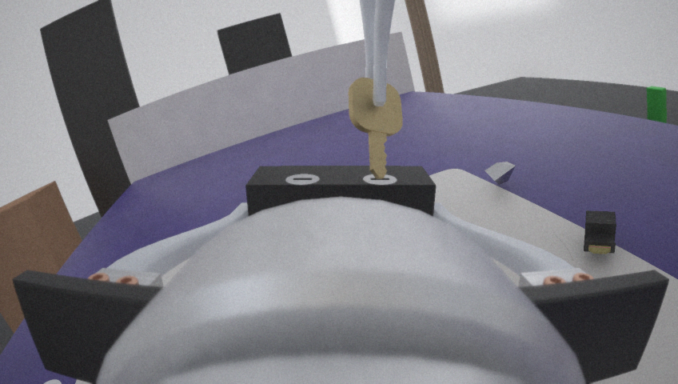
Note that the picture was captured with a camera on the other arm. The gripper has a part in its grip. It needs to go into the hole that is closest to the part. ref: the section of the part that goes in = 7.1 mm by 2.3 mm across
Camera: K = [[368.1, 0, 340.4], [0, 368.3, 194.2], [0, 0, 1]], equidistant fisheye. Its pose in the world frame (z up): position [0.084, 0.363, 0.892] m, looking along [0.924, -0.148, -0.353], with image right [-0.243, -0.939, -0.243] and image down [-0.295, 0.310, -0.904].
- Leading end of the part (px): (379, 178)
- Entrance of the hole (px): (379, 179)
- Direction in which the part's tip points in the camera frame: [0.02, 0.98, -0.21]
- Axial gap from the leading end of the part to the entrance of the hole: 2 mm
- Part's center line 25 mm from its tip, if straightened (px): (381, 111)
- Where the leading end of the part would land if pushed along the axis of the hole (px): (379, 182)
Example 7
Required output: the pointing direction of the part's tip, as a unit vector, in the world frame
[-0.49, 0.32, -0.81]
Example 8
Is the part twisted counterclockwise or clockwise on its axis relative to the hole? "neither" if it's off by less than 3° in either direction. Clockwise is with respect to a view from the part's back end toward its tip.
Counterclockwise
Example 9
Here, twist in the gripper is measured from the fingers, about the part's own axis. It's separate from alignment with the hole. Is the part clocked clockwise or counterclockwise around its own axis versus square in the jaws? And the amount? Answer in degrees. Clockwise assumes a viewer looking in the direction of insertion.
Counterclockwise, 17.2°
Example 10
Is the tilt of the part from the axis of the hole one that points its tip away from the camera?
No
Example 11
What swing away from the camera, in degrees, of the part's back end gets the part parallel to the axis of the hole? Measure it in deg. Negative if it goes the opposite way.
-32.7
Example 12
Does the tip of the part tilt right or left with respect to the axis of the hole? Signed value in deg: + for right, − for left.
4.6
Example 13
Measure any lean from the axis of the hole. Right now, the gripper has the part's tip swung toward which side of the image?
Right
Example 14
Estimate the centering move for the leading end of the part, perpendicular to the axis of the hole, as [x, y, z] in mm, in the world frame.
[4.0, -1.5, -0.2]
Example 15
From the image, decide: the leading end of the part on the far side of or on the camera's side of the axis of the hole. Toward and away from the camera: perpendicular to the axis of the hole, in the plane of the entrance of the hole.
Camera's side
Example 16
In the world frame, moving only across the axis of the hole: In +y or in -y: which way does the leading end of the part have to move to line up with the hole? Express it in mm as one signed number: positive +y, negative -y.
-2
